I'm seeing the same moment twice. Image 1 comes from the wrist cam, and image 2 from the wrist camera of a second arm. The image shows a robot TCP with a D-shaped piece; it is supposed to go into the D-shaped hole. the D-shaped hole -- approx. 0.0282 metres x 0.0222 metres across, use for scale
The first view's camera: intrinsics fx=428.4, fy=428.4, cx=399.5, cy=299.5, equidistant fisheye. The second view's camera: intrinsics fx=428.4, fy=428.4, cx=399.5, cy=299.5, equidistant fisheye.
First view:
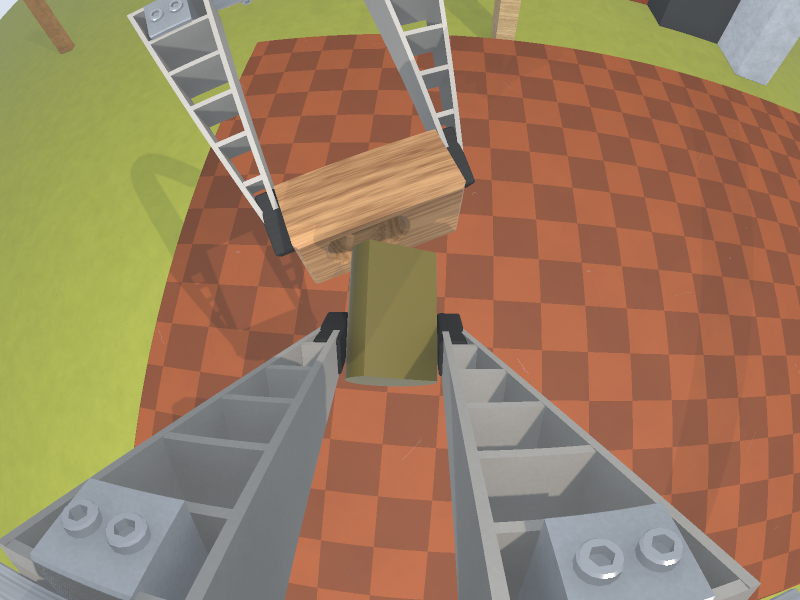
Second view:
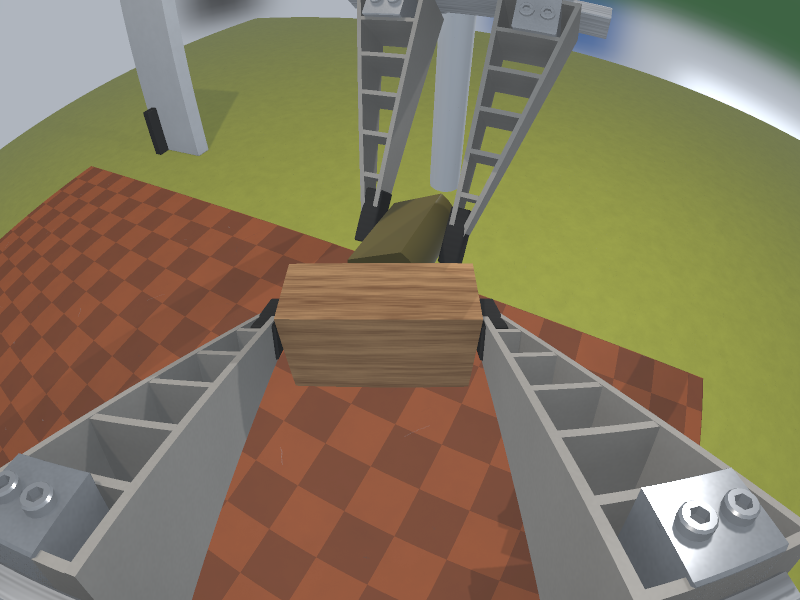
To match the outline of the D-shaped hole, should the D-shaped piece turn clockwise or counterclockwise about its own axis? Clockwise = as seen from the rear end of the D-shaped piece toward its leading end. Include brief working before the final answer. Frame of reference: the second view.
Across its leading end, its midline runs from (369, 249) to (394, 298)
Matched to the D-shaped hole, that would run from (381, 249) to (383, 296)
So it's rolled about 25° clockwise
Answer: Counterclockwise
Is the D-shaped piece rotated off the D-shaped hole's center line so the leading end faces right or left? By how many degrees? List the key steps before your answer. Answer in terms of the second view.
Leading end at (382, 274)
30 mm back along its center line: (414, 228)
If it were straight, that would be at (384, 224)
The difference has a component of 29.5 px right
At about 2.49 px/mm, that's 29.5 / 2.49 = 11.8 mm
Its rear end leans asin(11.8 / 30) = 23° that way, so its leading end points left
Answer: 23 degrees left
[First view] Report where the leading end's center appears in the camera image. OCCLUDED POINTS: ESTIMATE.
(394, 255)
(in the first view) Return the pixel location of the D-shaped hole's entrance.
(368, 240)
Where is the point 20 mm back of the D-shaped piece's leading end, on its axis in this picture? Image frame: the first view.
(392, 313)
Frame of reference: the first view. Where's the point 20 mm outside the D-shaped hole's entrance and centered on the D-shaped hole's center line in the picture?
(390, 292)
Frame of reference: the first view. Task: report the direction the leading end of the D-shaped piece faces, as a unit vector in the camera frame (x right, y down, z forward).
[0.02, -0.95, 0.30]
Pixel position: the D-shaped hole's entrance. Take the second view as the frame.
(398, 290)
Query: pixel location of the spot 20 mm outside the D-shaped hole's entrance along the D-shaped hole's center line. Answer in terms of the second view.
(398, 253)
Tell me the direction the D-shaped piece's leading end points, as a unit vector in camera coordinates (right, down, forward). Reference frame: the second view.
[-0.39, 0.65, -0.65]
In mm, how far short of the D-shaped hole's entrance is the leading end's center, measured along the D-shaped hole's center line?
8.4 mm
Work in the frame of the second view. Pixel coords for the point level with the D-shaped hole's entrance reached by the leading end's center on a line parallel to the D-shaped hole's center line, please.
(381, 291)
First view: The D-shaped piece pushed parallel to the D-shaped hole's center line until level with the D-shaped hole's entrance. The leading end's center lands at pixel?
(384, 234)
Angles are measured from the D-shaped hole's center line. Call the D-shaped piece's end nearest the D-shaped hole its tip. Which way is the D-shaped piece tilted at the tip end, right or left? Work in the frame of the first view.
Right
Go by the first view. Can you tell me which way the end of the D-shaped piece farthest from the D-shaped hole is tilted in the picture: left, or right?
Left
